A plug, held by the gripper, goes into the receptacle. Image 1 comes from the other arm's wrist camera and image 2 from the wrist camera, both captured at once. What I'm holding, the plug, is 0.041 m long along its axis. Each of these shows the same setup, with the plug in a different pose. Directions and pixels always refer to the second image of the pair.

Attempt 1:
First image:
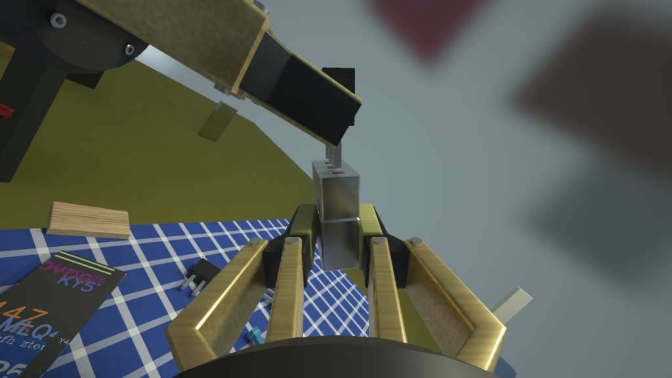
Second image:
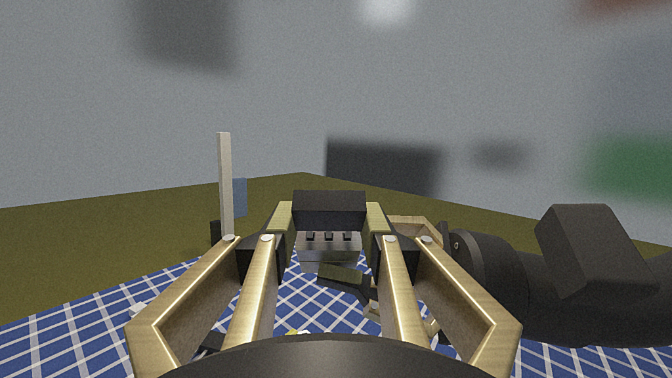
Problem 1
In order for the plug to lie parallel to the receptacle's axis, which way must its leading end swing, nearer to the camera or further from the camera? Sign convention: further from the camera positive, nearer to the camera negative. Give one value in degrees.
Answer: 0.0

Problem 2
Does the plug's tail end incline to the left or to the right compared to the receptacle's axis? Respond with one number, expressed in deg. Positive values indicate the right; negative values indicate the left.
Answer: 0.0

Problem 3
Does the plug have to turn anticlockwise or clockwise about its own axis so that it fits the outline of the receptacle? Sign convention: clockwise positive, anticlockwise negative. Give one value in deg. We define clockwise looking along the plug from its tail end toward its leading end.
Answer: 0.0

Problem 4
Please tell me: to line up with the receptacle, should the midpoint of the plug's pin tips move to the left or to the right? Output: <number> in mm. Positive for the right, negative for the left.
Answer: 0

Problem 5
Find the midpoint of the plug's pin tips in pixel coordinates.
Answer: [328, 235]

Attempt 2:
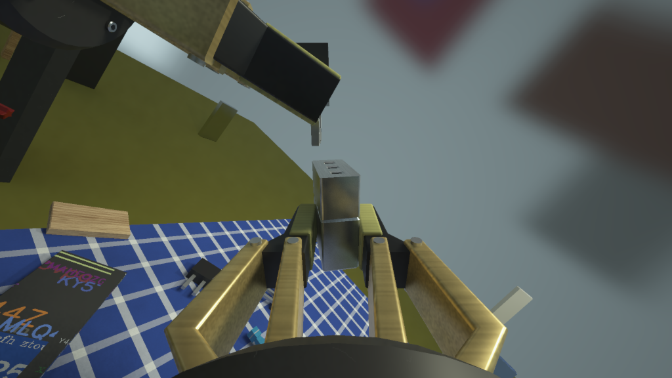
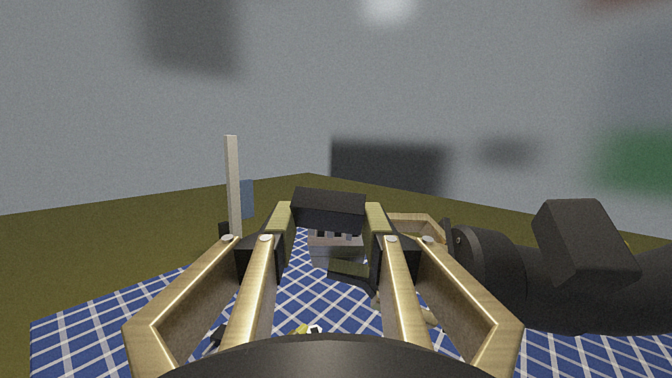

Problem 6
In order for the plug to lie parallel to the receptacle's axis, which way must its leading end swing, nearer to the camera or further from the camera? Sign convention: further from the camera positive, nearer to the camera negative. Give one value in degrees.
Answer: 0.4

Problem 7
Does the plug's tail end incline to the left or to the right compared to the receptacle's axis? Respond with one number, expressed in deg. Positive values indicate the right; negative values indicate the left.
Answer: -0.4

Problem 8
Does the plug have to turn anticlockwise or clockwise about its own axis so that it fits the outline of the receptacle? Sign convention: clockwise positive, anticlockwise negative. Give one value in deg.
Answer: -8.8

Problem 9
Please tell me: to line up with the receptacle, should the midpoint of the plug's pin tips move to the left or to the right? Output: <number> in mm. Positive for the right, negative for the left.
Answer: 5

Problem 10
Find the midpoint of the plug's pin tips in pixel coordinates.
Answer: [330, 235]

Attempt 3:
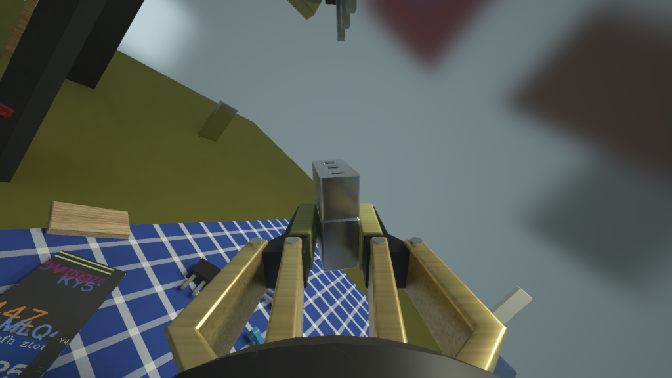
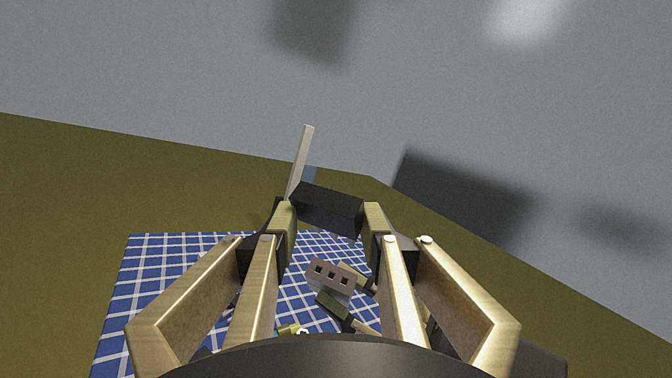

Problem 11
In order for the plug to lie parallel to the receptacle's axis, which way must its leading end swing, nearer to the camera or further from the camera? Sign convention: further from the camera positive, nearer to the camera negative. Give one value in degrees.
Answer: 3.6

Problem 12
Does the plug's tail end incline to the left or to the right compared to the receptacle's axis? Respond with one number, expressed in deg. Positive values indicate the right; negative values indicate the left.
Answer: -6.9

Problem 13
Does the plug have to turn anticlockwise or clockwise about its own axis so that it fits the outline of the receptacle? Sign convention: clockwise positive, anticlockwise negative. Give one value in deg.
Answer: -1.7

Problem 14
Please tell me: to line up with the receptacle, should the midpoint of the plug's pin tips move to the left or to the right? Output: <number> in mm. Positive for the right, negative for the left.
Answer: -3

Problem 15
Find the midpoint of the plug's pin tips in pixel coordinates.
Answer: [334, 236]
